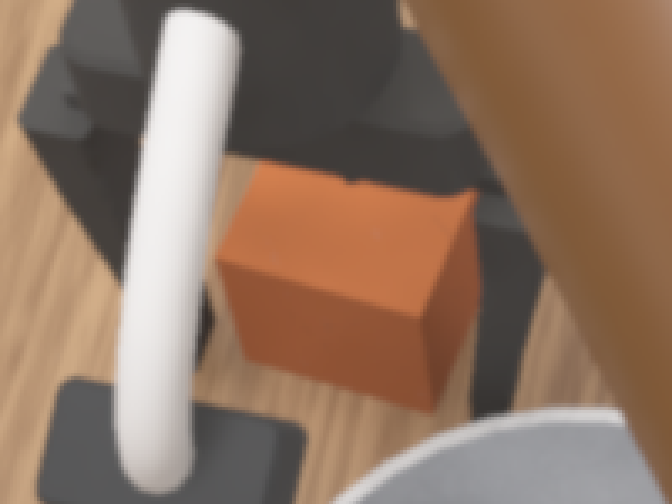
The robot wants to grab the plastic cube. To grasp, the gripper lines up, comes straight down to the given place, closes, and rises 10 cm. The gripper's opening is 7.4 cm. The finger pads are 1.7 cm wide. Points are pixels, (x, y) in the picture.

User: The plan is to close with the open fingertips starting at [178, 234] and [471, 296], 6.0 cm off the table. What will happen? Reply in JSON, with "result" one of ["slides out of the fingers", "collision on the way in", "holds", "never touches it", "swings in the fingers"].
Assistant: {"result": "never touches it"}
